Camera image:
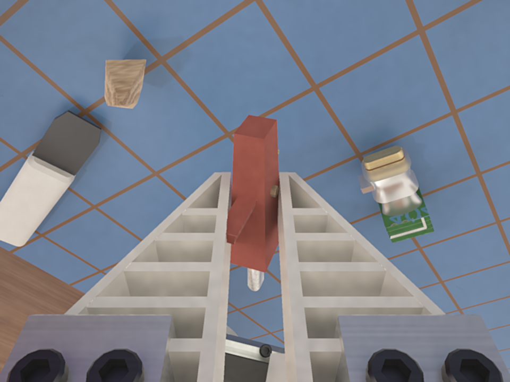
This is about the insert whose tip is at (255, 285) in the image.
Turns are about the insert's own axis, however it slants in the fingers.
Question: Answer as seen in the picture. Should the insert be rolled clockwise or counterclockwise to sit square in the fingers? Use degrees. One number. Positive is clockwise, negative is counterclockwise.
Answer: -20

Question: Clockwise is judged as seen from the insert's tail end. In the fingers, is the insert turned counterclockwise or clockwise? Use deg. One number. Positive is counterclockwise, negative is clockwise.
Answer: -20

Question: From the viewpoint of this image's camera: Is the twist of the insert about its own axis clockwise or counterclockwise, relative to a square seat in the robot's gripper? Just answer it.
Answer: Clockwise
